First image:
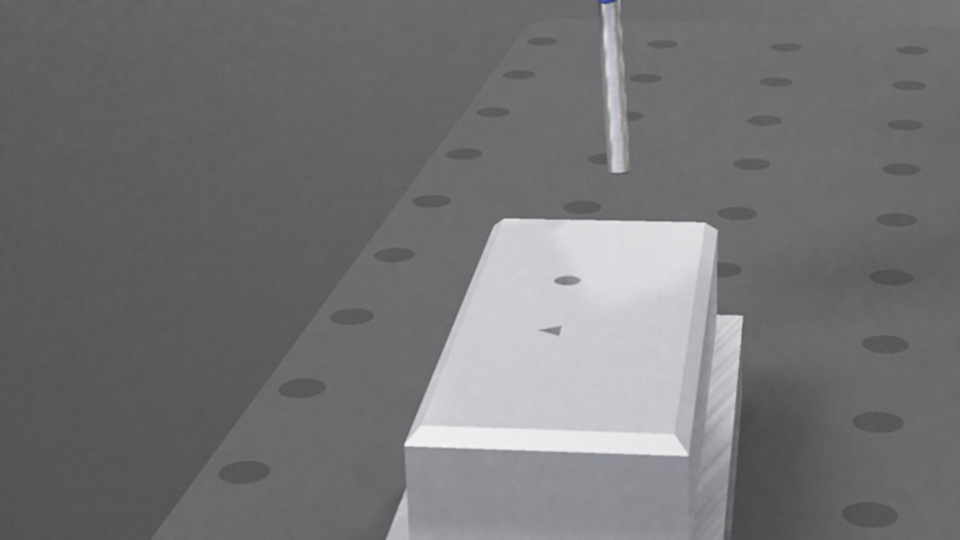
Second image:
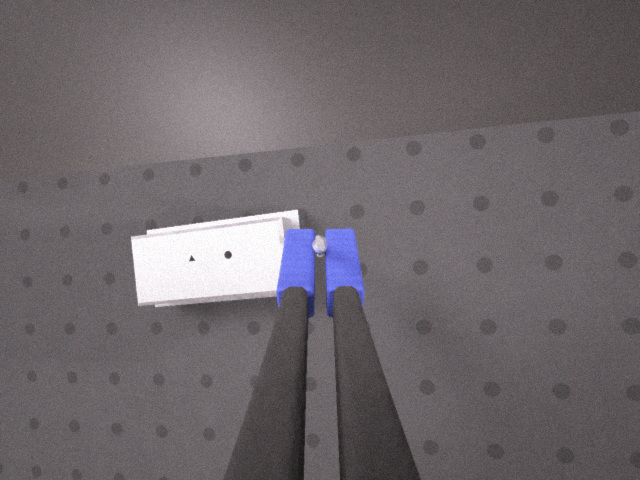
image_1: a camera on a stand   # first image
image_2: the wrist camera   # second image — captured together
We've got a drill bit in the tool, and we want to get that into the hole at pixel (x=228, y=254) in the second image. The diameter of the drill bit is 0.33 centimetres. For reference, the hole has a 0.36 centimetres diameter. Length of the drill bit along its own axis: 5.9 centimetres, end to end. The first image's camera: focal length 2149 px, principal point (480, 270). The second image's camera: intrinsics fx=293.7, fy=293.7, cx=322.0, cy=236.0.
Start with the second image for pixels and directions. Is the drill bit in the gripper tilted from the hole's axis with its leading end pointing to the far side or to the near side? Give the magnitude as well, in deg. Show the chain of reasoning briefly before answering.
Leading end at (320, 252)
50 mm back along its center line: (320, 245)
If it were straight, that would be at (283, 265)
The difference has a component of 38.5 px to the near side
At about 4.2 px/mm, that's 38.5 / 4.2 = 9.2 mm
Its back end leans asin(9.2 / 50) = 11° that way, so its leading end points to the far side
=> far side, 11°
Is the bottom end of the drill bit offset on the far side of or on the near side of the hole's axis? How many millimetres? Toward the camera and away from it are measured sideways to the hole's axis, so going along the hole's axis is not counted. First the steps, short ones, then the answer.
The second image: leading end at (320, 252), hole at (228, 254)
The first image: leading end at (619, 173), hole at (567, 280)
Let g be the gap along the axis, d the offset away from the second image's camera, and s the offset downward in the second image
s ≈ 6.1 mm
In the second image it looks -34.9 mm out along the axis: 0.46 g + 0.89 d - 0.04 s = -34.9
In the first image it looks 15.9 mm out along the axis: 0.93 g - 0.37 d - 0.02 s = 15.9
Solving: g = 1.4 mm, d = -39.7 mm
=> near side, 39.7 mm
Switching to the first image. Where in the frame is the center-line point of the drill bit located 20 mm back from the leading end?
(610, 38)
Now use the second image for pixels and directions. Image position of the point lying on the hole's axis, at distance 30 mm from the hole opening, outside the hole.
(184, 260)
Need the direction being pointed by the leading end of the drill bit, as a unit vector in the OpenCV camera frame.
[-0.01, 0.09, 1.00]
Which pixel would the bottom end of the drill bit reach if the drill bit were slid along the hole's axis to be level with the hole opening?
(320, 252)
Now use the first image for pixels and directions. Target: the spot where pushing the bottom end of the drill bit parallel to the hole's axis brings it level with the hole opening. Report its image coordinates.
(619, 182)
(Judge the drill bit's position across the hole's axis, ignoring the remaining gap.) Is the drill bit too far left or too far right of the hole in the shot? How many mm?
Right, 7.5 mm
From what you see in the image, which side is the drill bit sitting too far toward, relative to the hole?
The right
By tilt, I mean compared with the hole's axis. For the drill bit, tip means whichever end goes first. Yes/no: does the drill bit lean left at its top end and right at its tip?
yes
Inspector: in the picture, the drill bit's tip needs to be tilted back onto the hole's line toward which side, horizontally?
Left
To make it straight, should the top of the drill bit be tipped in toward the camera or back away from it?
It should be tipped 11 degrees in toward the camera.
